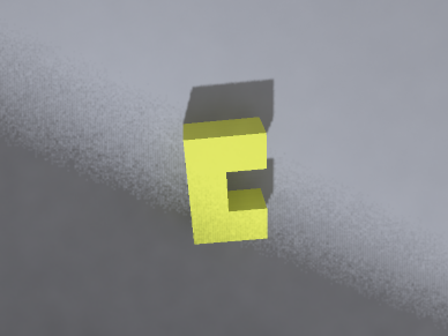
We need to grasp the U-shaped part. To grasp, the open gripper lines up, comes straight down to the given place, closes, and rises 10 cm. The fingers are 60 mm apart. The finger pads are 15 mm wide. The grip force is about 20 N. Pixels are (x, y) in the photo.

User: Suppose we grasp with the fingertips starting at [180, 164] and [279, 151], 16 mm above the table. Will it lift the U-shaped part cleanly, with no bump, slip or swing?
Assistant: Yes
